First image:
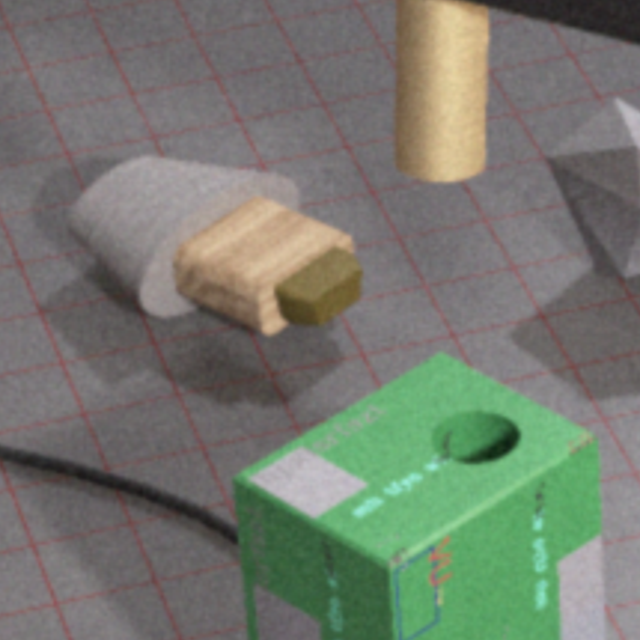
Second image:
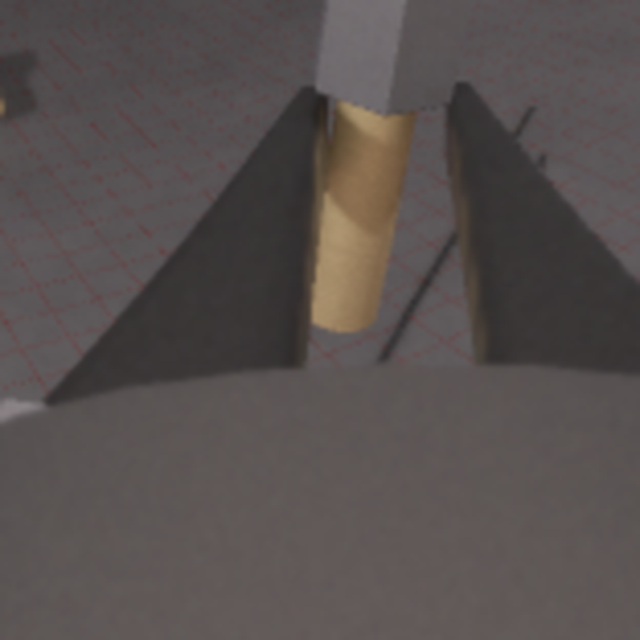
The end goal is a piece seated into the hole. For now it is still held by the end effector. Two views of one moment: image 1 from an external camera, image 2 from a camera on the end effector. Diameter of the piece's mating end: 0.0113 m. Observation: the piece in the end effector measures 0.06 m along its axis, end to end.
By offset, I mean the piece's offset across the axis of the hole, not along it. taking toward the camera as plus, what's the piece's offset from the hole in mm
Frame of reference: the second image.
-3.0 mm

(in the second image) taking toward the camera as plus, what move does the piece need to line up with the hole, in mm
+3.0 mm

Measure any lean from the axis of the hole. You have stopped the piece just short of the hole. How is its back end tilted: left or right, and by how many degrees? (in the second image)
Right, 10°

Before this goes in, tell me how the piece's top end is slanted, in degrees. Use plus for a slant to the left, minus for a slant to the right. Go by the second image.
-10°

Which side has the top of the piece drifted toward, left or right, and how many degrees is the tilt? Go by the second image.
Right, 10°
